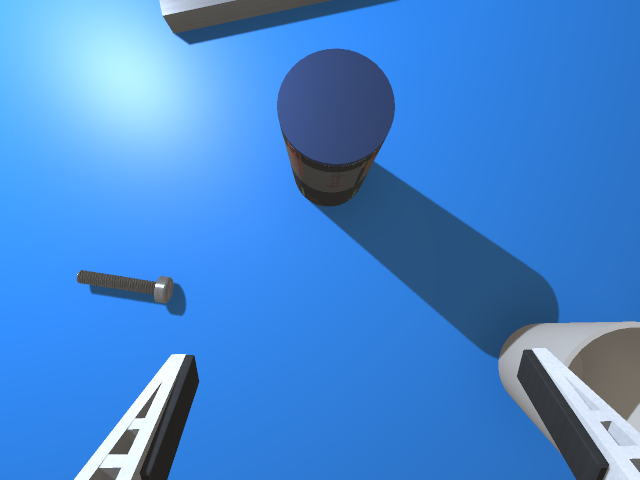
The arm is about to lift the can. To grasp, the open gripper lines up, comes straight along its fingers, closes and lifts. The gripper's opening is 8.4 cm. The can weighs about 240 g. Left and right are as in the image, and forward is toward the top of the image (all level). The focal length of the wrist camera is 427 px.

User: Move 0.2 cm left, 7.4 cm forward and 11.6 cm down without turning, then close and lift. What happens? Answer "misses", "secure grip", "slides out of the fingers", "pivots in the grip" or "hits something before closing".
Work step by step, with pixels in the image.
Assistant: Open fingertips: [256, 178] and [410, 176]
Their height above the table: 9.2 cm
Way in: clear.
The fingers overlap it by 1.4 cm from their tips.
They meet a corner or a slope.
That's too steep for friction to hold.
Answer: slides out of the fingers

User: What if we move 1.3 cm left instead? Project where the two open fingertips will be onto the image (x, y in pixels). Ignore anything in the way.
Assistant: [146, 367] and [468, 362]
